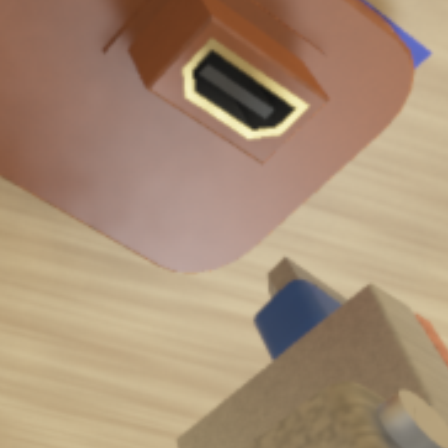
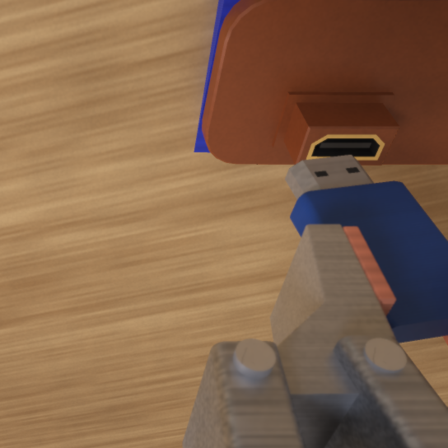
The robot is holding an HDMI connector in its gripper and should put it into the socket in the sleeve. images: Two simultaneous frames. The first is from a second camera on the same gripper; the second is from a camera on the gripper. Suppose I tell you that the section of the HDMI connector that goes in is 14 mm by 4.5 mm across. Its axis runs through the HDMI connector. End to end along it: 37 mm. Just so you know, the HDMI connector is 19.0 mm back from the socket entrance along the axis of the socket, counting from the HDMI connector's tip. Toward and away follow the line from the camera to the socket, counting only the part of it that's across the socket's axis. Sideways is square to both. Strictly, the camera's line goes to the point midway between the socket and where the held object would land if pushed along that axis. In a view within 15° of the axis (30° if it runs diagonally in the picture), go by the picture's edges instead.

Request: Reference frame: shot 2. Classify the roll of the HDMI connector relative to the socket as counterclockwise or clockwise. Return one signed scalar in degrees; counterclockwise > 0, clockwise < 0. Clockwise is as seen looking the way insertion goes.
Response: 0
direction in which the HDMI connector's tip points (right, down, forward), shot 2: [-0.18, -0.75, 0.63]
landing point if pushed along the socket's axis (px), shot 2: [293, 111]
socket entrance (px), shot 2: [346, 147]
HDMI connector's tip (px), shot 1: [314, 300]
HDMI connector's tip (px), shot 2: [322, 165]
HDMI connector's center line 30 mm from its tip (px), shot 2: [407, 292]
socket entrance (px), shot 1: [239, 95]
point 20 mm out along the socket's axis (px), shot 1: [296, 192]
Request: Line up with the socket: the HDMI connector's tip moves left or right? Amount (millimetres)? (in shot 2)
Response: right, 5.6 mm
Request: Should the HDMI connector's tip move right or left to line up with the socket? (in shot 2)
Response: right
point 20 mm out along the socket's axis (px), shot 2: [381, 206]
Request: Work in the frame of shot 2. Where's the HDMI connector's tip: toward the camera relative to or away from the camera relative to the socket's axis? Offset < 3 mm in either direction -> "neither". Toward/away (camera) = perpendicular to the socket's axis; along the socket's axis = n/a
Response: toward
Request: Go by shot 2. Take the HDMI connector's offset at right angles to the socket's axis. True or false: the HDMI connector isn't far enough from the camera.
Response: True
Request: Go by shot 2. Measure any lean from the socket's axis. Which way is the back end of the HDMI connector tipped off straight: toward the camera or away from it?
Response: The back end is tipped away from the camera.
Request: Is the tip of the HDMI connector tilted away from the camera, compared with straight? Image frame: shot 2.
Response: No
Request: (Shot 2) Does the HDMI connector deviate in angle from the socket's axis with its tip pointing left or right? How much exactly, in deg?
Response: left, 4 deg
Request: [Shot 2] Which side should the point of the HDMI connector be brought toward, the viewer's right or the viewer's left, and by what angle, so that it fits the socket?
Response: The viewer's right, 4°
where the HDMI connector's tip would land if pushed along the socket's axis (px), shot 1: [262, 205]
